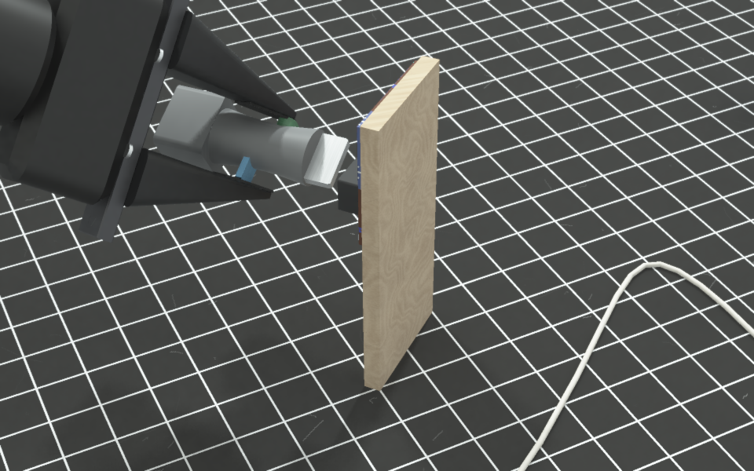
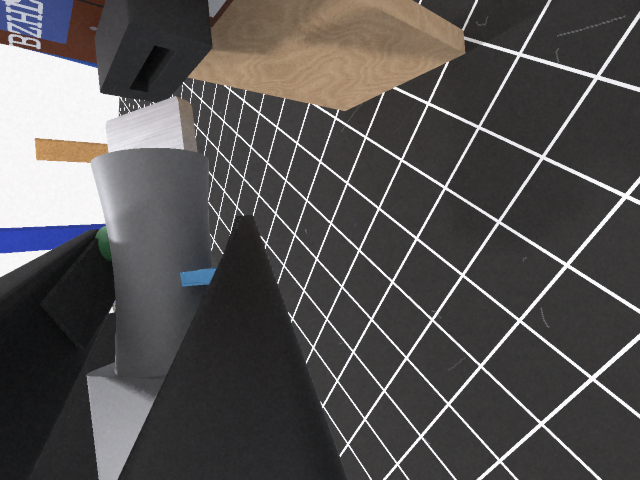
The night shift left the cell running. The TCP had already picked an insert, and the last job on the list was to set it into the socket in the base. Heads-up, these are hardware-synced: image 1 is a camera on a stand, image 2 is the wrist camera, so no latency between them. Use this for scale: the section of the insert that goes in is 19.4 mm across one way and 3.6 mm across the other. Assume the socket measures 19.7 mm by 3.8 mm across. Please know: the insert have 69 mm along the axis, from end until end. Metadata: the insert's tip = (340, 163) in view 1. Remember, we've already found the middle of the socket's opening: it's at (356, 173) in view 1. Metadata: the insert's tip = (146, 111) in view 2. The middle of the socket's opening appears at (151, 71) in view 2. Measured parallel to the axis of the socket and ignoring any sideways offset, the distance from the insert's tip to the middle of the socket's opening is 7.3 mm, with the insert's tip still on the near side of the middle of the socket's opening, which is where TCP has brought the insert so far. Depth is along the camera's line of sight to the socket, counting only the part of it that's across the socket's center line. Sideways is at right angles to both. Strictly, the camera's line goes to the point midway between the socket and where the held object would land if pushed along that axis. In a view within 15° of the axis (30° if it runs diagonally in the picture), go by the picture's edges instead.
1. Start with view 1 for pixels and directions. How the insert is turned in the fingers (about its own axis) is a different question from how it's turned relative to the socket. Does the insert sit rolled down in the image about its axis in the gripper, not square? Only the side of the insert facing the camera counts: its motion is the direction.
No
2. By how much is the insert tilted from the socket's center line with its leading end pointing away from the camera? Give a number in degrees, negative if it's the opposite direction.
1.4
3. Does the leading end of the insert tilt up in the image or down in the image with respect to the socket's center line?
Up
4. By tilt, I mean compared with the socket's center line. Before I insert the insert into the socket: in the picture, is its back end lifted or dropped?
Dropped
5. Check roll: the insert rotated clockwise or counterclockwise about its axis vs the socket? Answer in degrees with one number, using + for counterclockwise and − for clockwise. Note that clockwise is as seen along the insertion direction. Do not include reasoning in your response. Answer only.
-27.8
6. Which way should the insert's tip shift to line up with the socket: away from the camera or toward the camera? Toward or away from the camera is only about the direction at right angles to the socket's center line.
Toward
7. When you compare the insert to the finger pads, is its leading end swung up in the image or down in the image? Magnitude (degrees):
Up, 2.2 degrees
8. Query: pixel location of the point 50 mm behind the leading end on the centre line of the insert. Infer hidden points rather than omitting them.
(219, 135)
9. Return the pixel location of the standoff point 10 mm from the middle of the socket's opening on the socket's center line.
(331, 167)
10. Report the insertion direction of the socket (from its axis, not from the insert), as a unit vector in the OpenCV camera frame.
[0.90, 0.26, -0.34]
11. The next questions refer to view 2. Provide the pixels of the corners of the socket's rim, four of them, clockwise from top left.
(154, 45), (177, 51), (148, 92), (129, 89)
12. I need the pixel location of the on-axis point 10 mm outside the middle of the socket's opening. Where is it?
(156, 123)
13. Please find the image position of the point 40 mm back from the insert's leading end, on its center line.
(170, 312)
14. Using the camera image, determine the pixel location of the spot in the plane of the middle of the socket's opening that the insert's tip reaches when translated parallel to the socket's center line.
(143, 74)
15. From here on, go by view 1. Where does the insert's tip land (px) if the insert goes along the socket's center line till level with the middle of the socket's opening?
(358, 168)
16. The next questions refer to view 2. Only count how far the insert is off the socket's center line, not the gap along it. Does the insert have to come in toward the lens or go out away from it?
in
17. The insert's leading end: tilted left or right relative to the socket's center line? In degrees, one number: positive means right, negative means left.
-1.0
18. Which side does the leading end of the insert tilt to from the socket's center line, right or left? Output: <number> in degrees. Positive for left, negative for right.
1.0
